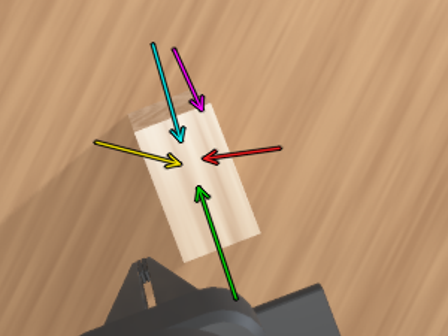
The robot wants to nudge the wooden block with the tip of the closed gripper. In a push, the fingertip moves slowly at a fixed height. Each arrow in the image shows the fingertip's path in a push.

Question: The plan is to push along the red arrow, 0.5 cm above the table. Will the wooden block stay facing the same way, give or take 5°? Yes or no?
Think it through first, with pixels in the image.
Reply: The push goes from (279, 148) to (204, 158).
In the image, it goes mostly left.
The center of mass is at (190, 170). Projected to the push's height, it's at (185, 161).
The push's line passes through the center of mass.
Pushing left, through the center of mass, slides it with almost no turn.
Answer: Yes
